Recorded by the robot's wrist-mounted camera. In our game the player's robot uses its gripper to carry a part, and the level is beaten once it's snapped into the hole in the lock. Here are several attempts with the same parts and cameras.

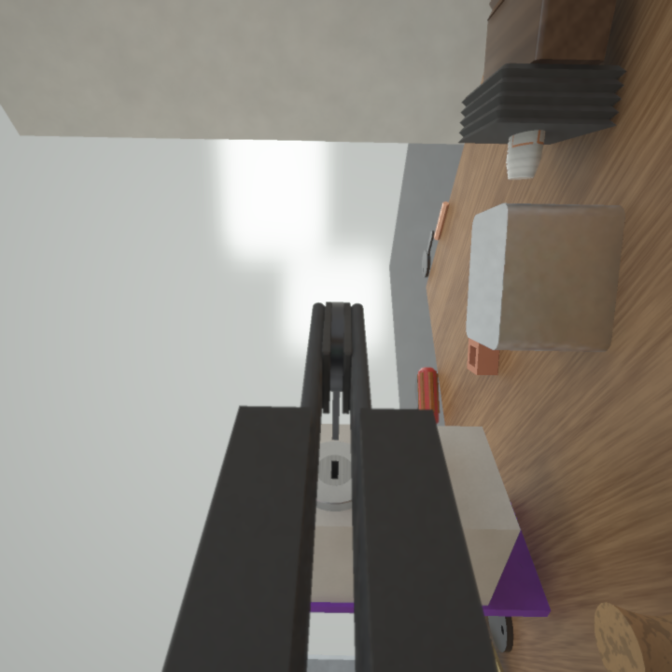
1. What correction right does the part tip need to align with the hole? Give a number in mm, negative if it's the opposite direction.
0.0
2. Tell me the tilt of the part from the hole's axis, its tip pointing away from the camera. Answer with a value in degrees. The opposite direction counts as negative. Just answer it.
0
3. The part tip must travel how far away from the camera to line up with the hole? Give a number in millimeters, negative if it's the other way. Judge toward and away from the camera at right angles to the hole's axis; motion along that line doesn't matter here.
0.0
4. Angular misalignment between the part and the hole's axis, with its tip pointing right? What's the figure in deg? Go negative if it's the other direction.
0
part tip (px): (335, 437)

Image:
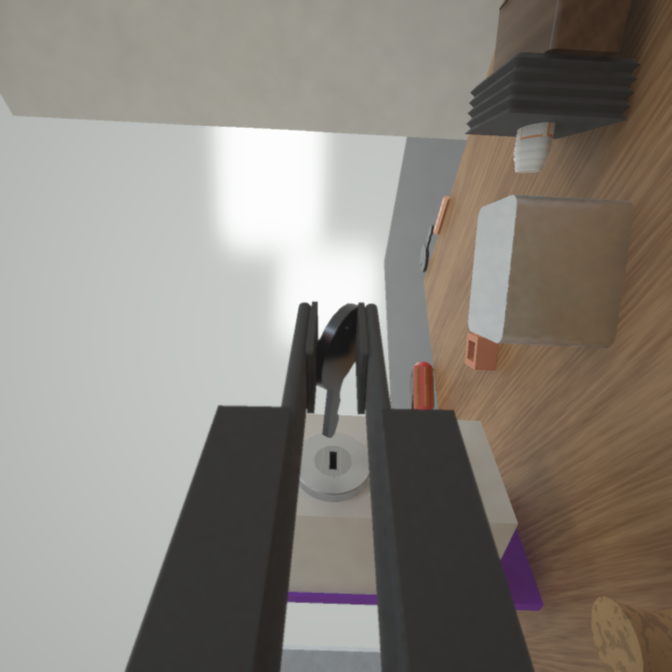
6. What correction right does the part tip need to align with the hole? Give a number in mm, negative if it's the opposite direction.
1.6
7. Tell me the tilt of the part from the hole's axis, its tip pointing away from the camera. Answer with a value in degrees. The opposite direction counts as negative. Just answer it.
1
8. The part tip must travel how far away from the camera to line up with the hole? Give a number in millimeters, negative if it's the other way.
-0.4
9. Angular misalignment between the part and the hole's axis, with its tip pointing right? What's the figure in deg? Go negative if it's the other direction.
-3
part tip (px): (330, 434)

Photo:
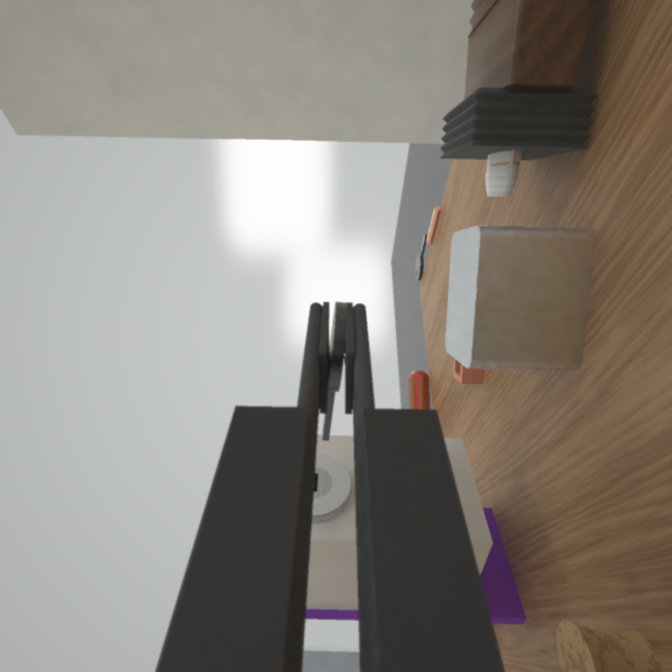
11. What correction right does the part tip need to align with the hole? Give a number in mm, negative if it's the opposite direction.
-4.1
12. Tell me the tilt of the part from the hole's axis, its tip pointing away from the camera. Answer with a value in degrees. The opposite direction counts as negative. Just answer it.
-1
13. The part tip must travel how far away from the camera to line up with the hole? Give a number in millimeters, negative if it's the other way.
0.3
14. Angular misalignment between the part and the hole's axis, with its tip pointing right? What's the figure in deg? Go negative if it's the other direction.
-5
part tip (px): (325, 438)

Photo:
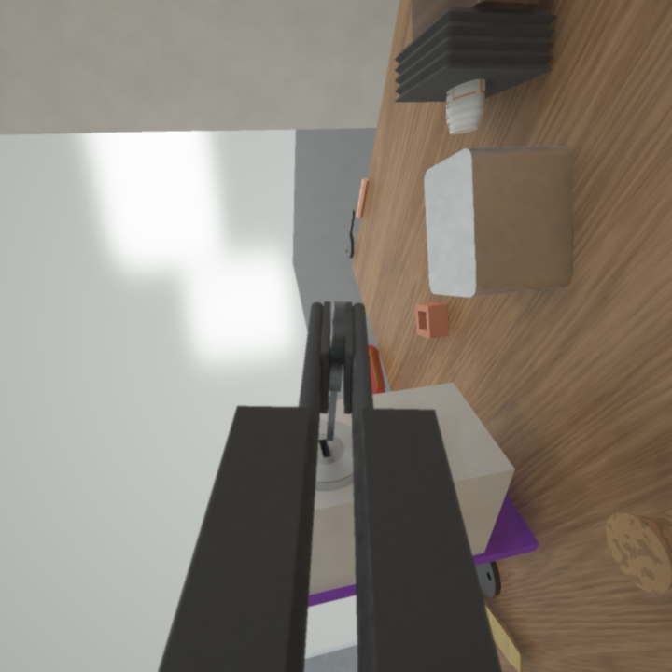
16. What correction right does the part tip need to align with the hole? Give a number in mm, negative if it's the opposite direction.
-1.6
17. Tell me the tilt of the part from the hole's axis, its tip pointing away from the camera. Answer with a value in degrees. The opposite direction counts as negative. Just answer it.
-1
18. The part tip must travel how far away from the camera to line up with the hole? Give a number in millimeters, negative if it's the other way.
-1.7
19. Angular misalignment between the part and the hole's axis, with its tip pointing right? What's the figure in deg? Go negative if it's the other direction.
-3
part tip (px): (329, 438)

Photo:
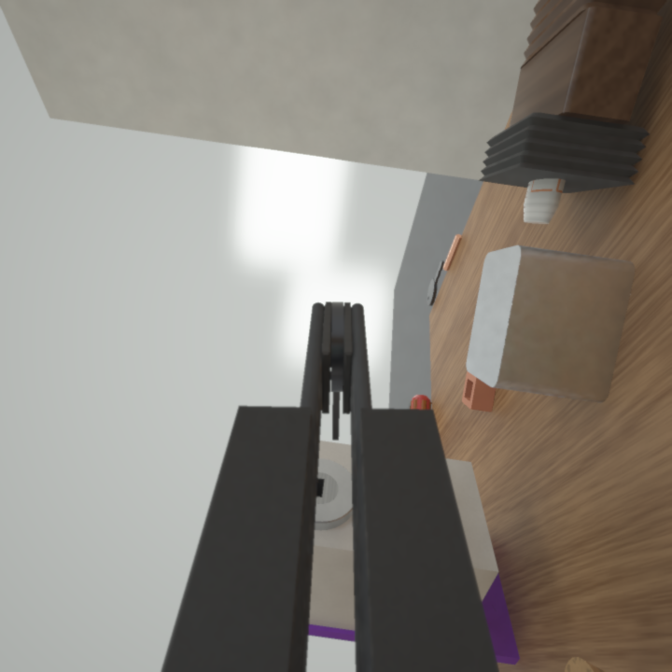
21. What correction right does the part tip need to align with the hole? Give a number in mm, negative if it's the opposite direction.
-2.7
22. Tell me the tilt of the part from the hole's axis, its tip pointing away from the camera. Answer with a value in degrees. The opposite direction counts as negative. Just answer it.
2
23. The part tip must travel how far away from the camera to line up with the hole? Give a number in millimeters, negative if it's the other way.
-3.8
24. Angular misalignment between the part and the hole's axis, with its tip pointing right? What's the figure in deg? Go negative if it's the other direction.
6
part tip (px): (335, 437)

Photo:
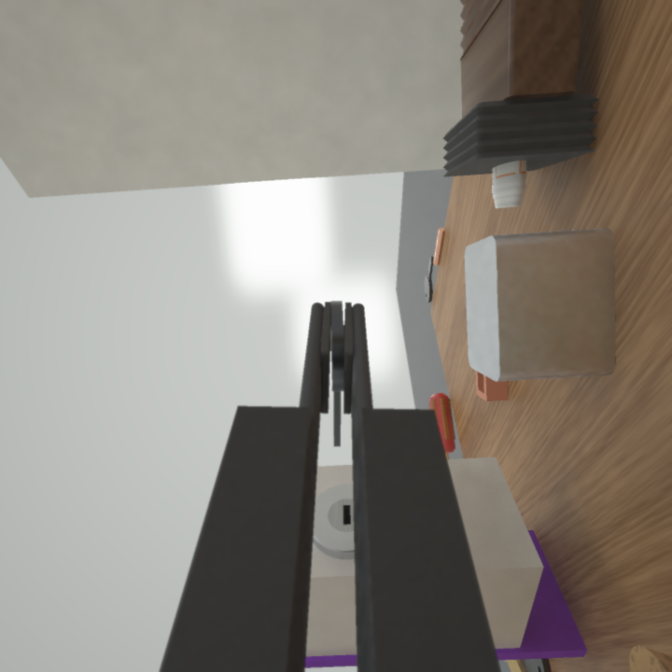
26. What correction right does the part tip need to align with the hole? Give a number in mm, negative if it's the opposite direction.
1.3
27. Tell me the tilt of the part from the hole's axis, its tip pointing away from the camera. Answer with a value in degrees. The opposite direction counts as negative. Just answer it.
-1
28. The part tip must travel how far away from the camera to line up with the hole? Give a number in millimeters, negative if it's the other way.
-5.9
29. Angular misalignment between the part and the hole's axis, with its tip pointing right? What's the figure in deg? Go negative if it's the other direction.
-4
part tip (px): (336, 444)

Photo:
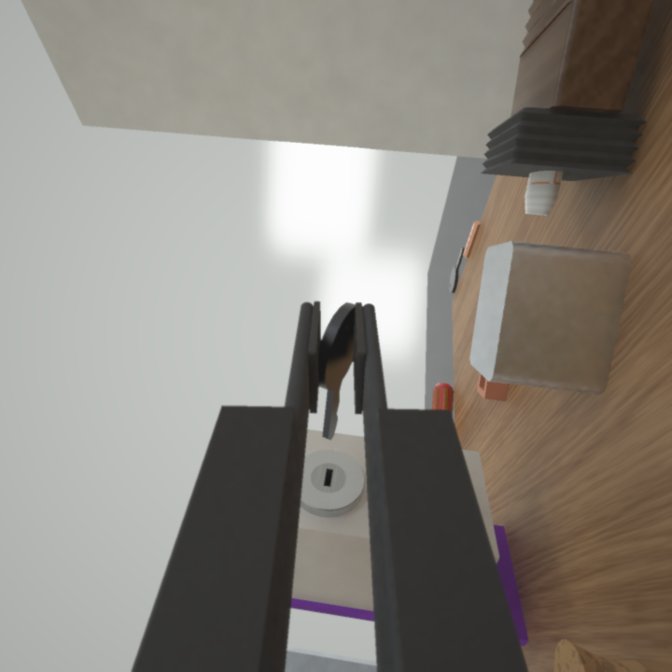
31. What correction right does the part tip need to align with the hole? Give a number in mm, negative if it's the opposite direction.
0.6
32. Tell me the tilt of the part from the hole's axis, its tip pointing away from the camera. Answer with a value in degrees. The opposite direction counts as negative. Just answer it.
0
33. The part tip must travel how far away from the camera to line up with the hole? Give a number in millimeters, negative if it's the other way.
3.5
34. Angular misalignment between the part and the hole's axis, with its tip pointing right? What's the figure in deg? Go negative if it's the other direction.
-2
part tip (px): (329, 436)
